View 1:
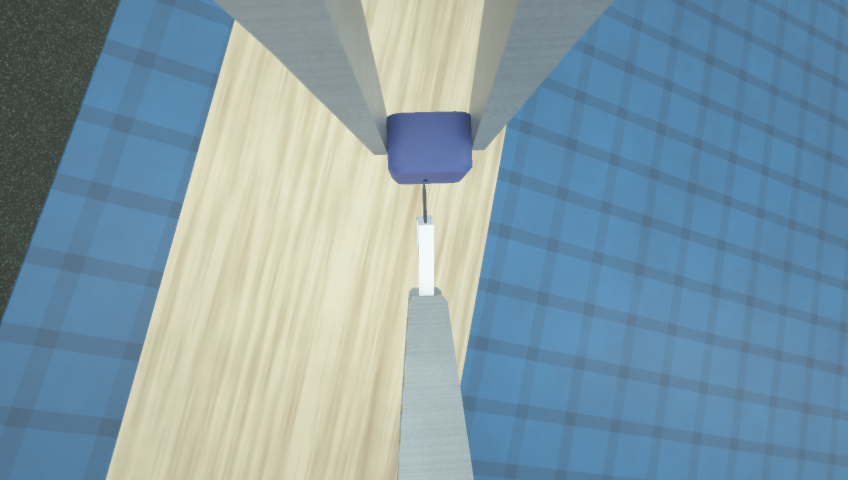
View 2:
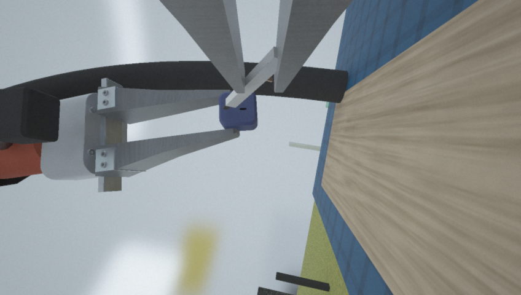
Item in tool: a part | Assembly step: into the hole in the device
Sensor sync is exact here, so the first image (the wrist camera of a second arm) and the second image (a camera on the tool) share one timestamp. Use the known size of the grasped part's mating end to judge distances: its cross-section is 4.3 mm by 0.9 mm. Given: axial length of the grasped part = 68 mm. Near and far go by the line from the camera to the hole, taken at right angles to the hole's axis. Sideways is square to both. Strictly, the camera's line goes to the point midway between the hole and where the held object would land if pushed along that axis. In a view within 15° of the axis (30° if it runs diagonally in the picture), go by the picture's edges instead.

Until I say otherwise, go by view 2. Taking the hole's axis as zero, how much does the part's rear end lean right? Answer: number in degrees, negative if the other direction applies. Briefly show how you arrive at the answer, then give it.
Tip at (224, 109)
50 mm back along its center line: (259, 75)
If it were straight, that would be at (205, 71)
The difference has a component of 49.5 px right
At about 2.14 px/mm, that's 49.5 / 2.14 = 23.1 mm
Its rear end leans asin(23.1 / 50) = 28° that way, so its tip points left
Final answer: 28
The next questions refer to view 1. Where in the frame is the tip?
(424, 185)
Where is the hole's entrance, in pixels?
(425, 180)
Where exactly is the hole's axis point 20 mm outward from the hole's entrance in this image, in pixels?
(427, 240)
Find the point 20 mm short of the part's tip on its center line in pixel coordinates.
(425, 242)
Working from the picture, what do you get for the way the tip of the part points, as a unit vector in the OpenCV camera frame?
[-0.02, -0.86, -0.50]
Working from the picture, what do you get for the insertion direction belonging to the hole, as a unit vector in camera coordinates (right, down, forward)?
[-0.03, -1.00, -0.02]
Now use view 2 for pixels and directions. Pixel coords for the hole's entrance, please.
(243, 108)
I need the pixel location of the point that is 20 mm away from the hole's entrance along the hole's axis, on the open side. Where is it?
(240, 97)
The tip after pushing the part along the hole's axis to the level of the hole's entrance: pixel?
(225, 110)
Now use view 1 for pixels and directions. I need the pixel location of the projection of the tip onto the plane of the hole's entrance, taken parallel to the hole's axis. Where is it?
(423, 174)
